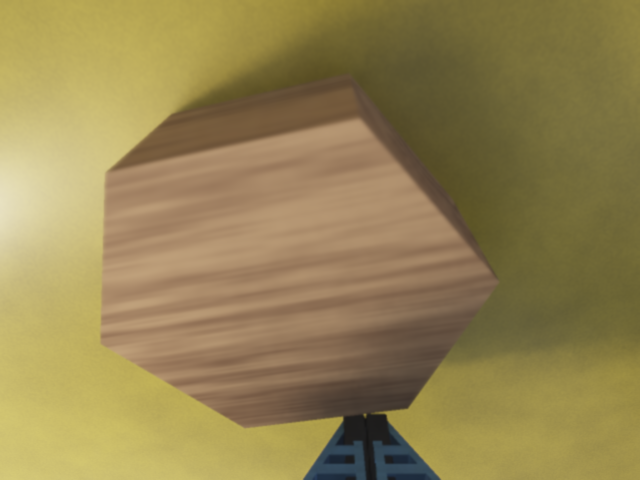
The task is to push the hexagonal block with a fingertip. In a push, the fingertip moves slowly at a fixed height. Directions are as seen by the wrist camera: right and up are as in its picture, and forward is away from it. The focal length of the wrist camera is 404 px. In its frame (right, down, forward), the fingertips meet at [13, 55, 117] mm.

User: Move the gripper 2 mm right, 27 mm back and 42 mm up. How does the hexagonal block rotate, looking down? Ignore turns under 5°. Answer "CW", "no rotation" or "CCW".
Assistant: CCW

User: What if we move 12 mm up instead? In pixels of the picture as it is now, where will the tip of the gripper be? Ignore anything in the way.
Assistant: [363, 386]
